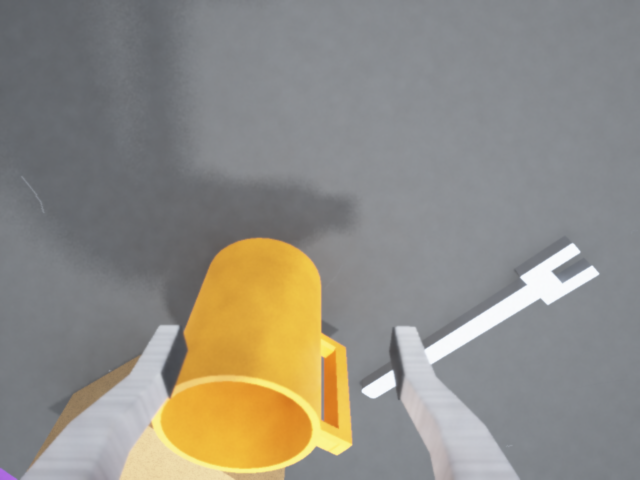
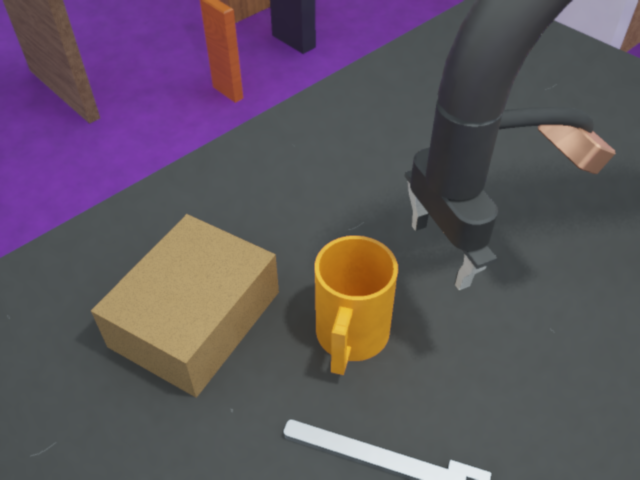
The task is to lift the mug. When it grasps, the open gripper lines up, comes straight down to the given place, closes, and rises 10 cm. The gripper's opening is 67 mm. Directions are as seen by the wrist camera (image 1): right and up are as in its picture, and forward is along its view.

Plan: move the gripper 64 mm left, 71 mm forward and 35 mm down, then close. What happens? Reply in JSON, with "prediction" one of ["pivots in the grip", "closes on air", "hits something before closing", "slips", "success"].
{"prediction": "success"}
